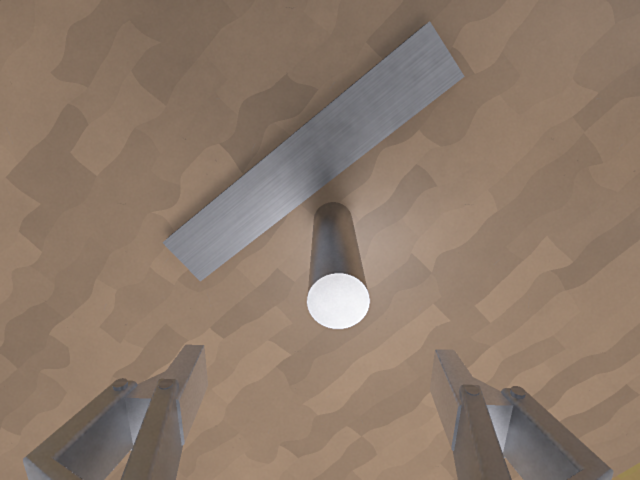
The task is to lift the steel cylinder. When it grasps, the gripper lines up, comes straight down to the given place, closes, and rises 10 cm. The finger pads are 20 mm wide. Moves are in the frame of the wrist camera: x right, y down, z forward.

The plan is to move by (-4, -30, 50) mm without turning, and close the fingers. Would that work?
Yes

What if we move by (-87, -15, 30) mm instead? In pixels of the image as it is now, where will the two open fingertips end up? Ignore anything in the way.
(38, 315) and (229, 318)

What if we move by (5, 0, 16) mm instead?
(227, 355) and (434, 359)
